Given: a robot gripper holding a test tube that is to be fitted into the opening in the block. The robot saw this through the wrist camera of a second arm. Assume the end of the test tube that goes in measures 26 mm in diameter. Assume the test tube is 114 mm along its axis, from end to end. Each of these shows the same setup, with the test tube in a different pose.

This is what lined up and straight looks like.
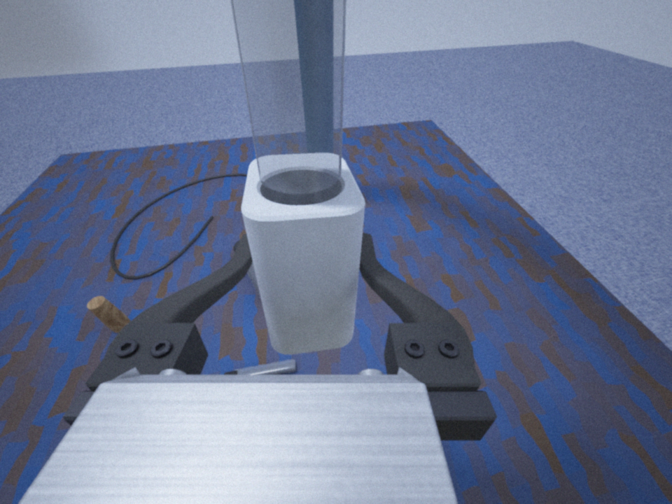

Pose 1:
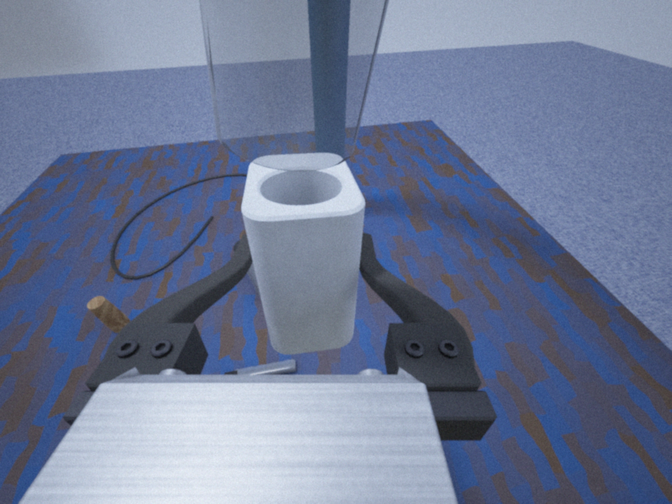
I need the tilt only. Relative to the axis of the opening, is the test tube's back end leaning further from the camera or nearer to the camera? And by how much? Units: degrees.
8 deg nearer
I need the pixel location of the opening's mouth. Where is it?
[301, 183]

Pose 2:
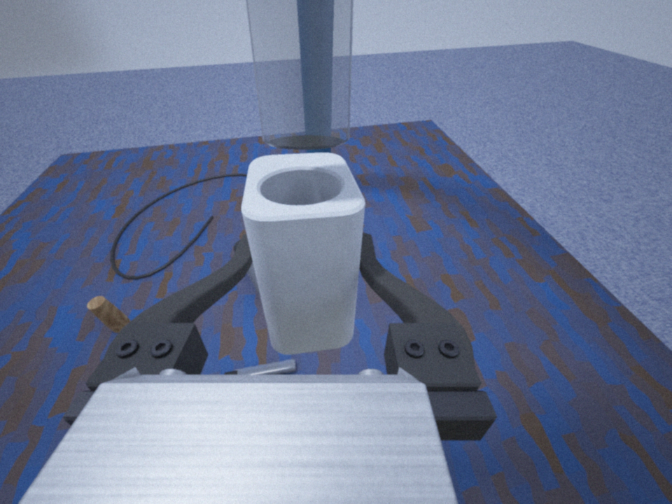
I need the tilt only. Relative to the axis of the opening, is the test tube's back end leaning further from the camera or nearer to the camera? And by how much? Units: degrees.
8 deg further
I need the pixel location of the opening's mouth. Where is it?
[301, 183]

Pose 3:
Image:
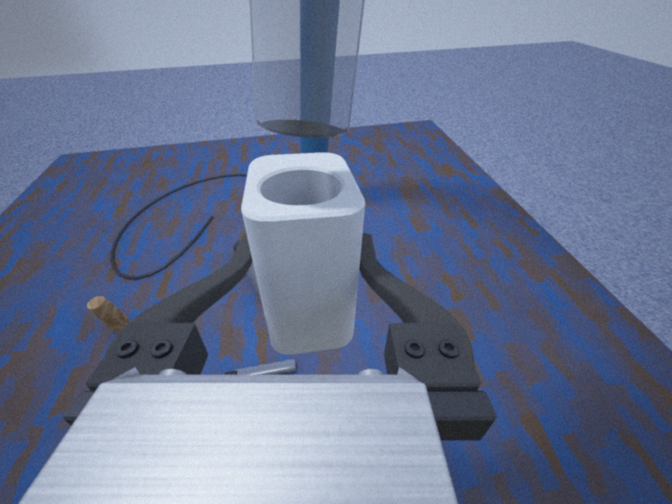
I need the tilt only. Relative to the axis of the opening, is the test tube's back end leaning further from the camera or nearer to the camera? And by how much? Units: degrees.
5 deg further
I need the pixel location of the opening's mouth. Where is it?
[301, 183]

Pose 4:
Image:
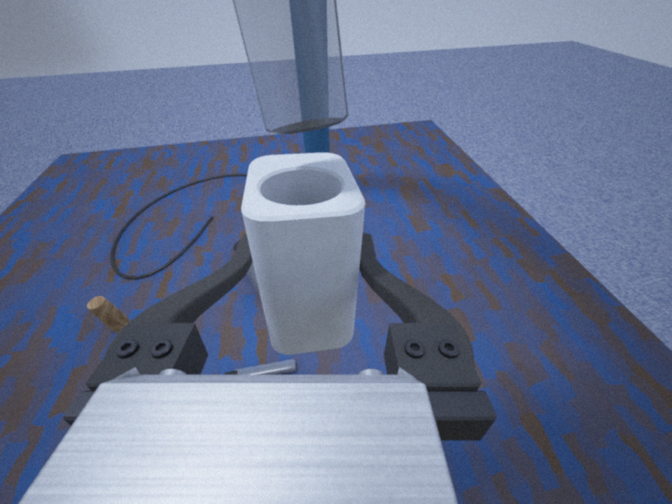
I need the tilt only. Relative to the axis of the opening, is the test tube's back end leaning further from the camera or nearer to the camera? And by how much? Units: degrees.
7 deg further
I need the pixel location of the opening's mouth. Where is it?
[301, 183]

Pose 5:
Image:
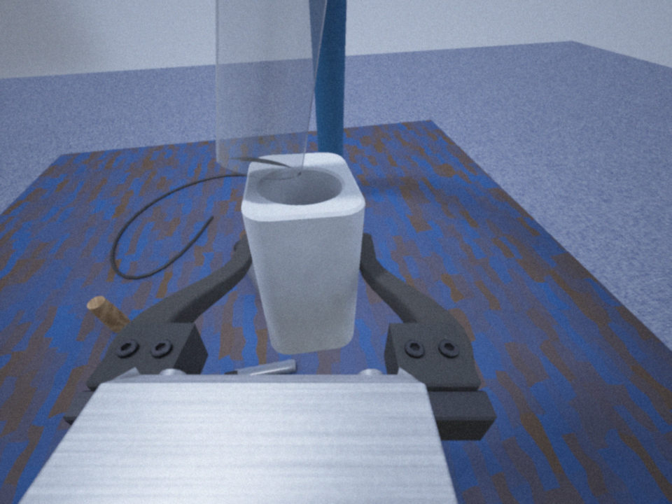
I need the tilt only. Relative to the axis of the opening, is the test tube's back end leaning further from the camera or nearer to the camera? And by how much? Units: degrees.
7 deg further
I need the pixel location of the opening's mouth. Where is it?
[301, 183]
